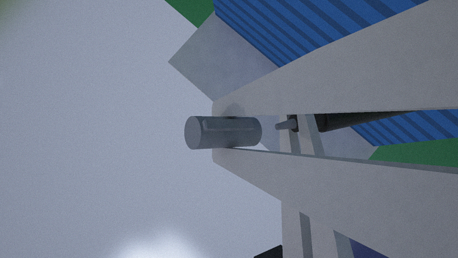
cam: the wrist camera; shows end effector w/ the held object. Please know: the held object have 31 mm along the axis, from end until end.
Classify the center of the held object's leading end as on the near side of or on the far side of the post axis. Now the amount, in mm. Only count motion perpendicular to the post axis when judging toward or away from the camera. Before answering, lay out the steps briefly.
Leading end at (252, 131), post at (276, 127)
Gap along the axis ≈ 12.5 mm
Pushed straight on, it lands at (276, 126)
Its miss has a component of 0.1 px to the far side
Scale that way ≈ 1.07 px/mm
Offset = 0.1 / 1.07 = 0.1 mm
So: 0.1 mm to the far side
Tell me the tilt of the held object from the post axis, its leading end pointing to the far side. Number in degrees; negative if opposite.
+17
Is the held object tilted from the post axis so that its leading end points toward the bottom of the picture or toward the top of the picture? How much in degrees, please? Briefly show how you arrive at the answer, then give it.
Leading end at (252, 131)
30 mm back along its center line: (194, 132)
If it were straight, that would be at (188, 144)
The difference has a component of 10.3 px toward the top of the picture
At about 2.48 px/mm, that's 10.3 / 2.48 = 4.2 mm
Its tail end leans asin(4.2 / 30) = 8° that way, so its leading end points toward the bottom of the picture
So: 8° down
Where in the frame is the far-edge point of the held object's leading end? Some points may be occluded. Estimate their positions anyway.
(243, 132)
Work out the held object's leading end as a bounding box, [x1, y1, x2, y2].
[243, 117, 262, 146]
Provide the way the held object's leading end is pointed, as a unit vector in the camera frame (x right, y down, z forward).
[0.80, -0.01, 0.60]
